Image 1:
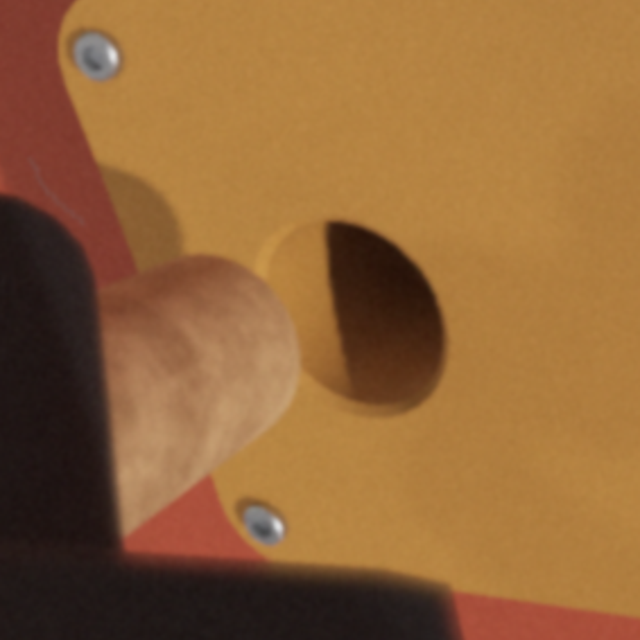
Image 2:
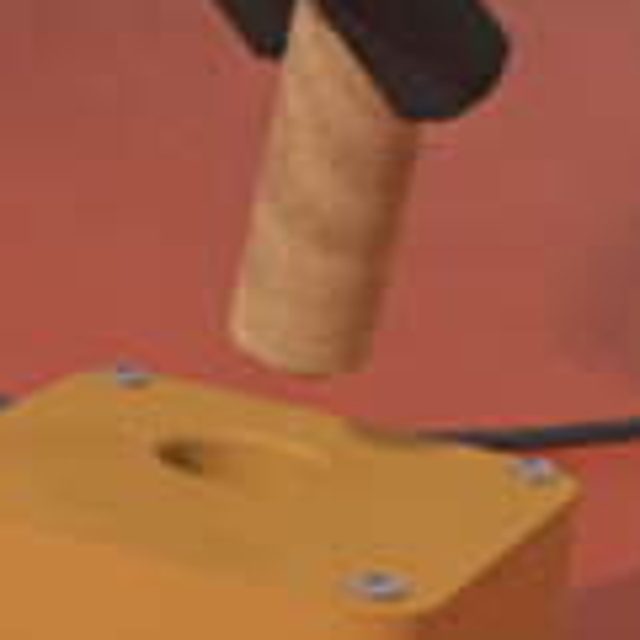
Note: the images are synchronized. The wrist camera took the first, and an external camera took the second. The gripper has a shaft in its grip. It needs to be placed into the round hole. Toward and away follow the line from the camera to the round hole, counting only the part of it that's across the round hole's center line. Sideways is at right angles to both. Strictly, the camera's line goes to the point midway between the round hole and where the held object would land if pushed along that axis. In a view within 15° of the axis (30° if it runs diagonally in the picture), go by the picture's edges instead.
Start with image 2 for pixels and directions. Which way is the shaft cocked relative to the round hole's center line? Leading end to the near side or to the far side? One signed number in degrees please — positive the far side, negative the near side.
15
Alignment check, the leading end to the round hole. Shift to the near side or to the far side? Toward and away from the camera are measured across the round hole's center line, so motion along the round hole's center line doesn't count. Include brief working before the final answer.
Image 2: leading end at (299, 343), round hole at (241, 457)
Image 1: leading end at (214, 346), round hole at (347, 319)
Let g be the gap along the axis, d the offset away from image 2's camera, and s the offset to the right in image 2
s ≈ 4.7 mm
In image 2 it looks 12.2 mm out along the axis: 0.95 g + 0.3 d = 12.2
In image 1 it looks 9.0 mm out along the axis: 0.64 g + 0.75 d - 0.14 s = 9.0
Solving: g = 12.0 mm, d = 2.6 mm
So: near side
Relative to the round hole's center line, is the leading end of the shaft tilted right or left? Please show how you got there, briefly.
Leading end at (299, 343)
30 mm back along its center line: (356, 85)
If it were straight, that would be at (327, 58)
The difference has a component of 30.7 px right
At about 10.02 px/mm, that's 30.7 / 10.02 = 3.1 mm
Its tail end leans asin(3.1 / 30) = 6° that way, so its leading end points left
So: left
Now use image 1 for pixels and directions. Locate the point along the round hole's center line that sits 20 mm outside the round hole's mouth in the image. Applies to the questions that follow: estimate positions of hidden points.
(211, 438)
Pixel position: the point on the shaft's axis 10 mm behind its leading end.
(151, 382)
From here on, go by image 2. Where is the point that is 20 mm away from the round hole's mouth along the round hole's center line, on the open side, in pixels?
(260, 269)
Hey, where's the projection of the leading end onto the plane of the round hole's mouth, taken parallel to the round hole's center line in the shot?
(287, 455)
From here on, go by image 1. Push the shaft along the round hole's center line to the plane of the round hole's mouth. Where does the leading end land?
(294, 283)
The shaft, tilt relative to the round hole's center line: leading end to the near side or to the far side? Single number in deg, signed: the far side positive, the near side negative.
15
